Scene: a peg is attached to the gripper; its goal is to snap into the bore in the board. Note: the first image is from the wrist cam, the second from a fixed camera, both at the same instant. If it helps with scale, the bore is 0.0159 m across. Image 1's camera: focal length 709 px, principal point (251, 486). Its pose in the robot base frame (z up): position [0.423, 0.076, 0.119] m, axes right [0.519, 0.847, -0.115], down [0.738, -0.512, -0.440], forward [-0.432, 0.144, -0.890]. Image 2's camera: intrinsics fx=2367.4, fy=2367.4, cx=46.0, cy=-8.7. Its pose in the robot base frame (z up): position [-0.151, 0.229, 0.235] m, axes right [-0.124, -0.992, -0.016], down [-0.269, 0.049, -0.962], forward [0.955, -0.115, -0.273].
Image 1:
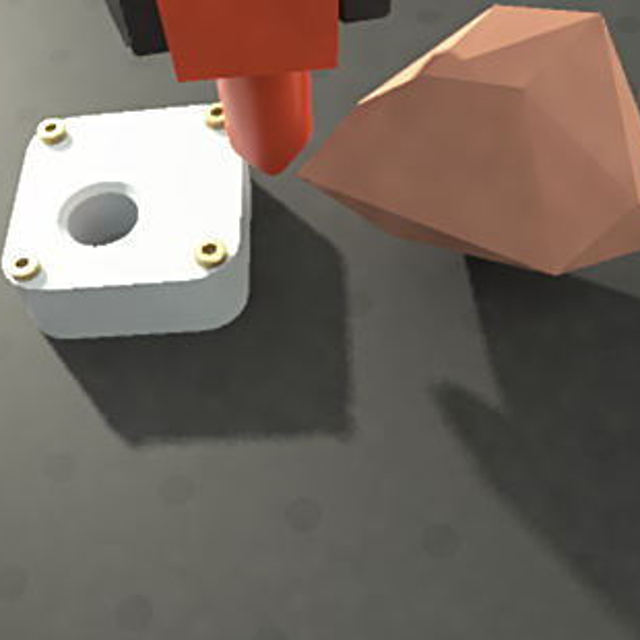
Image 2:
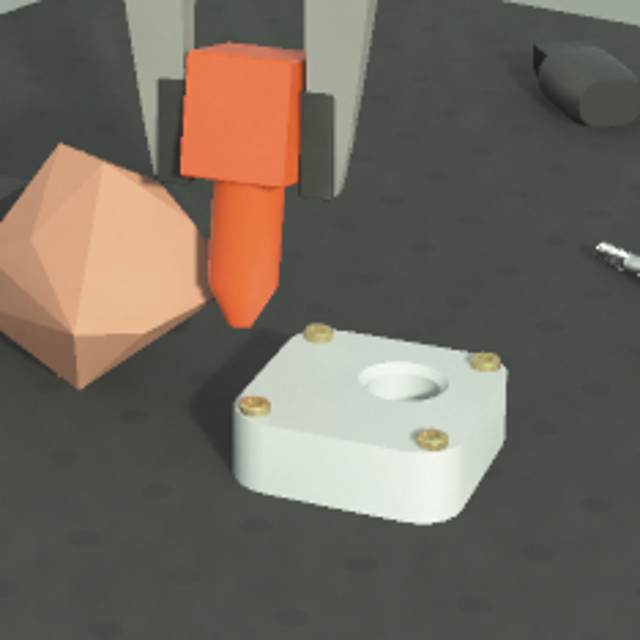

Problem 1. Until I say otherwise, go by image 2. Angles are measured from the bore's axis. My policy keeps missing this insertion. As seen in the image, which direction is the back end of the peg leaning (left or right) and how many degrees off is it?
Right, 3 degrees
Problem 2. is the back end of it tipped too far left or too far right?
right
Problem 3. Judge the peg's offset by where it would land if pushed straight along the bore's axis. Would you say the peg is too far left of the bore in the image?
Yes
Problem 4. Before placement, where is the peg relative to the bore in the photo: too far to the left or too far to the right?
It's too far to the left.
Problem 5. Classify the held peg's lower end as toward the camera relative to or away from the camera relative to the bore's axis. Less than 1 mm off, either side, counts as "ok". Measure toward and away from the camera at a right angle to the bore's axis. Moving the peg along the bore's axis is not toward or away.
away
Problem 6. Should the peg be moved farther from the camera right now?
No
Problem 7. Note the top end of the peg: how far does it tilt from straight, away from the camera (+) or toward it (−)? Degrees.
11°
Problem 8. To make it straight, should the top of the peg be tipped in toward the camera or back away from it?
It should be tipped 11 degrees in toward the camera.
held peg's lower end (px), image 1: (273, 164)
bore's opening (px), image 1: (100, 212)
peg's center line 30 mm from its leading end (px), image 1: (258, 31)
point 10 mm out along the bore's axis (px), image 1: (85, 173)
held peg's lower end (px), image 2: (239, 324)
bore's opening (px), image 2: (403, 381)
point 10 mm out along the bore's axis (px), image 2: (404, 338)
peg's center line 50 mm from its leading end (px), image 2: (255, 98)
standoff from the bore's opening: 7.2 mm
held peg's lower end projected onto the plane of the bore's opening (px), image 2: (239, 354)
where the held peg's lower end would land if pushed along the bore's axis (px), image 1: (276, 194)
